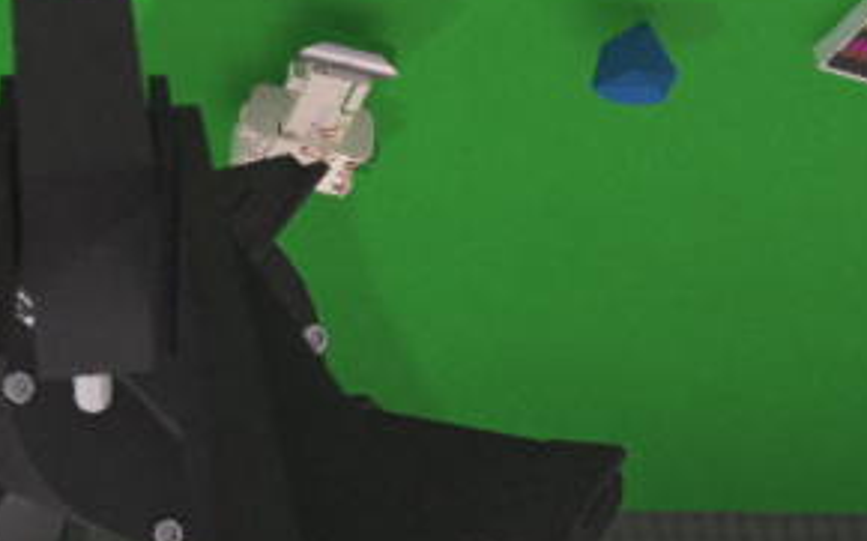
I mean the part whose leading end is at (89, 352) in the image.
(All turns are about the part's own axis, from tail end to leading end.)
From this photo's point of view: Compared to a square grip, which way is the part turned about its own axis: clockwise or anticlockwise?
Anticlockwise
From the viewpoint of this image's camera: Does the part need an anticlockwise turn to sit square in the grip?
No
